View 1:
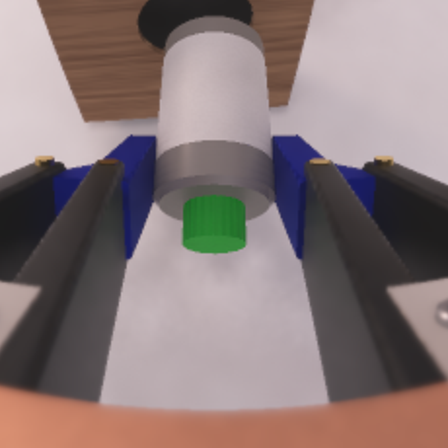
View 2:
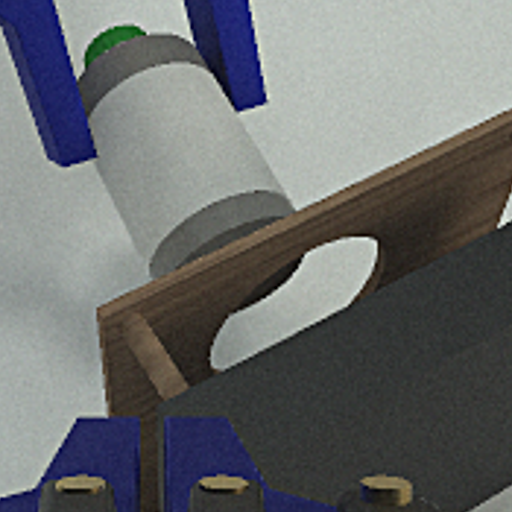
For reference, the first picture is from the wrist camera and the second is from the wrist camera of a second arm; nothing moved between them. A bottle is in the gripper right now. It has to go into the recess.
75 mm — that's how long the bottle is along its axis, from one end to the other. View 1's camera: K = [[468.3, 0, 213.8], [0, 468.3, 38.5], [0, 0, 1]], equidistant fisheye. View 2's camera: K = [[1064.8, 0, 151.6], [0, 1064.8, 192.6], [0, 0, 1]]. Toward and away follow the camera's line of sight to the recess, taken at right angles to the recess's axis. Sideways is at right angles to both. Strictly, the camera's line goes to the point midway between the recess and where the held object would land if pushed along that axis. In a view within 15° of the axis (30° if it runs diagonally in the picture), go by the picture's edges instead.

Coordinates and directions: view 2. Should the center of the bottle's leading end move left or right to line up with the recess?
right

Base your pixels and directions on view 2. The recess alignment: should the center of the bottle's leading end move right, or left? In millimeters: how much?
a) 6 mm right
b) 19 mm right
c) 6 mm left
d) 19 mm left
a

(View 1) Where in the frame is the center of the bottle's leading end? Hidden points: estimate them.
(214, 47)

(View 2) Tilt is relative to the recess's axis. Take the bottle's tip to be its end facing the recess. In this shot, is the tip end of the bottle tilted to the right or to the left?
It's tilted to the left.

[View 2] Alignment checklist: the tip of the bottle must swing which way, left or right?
right

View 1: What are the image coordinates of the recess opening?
(195, 24)

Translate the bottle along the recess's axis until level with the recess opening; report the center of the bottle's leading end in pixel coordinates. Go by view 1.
(210, 24)

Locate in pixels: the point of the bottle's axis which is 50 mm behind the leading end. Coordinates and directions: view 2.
(153, 118)

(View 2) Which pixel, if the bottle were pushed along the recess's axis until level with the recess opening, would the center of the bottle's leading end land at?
(269, 315)

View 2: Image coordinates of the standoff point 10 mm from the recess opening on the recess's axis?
(266, 269)

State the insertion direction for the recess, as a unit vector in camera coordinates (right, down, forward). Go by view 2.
[0.49, 0.68, -0.55]

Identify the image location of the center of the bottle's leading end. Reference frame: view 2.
(240, 276)

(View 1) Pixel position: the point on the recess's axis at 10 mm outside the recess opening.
(198, 43)

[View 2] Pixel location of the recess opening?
(292, 302)

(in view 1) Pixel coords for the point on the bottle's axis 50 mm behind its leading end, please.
(214, 168)

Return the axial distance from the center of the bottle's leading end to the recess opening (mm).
12 mm

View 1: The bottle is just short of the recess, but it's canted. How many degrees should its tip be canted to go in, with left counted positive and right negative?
+6°
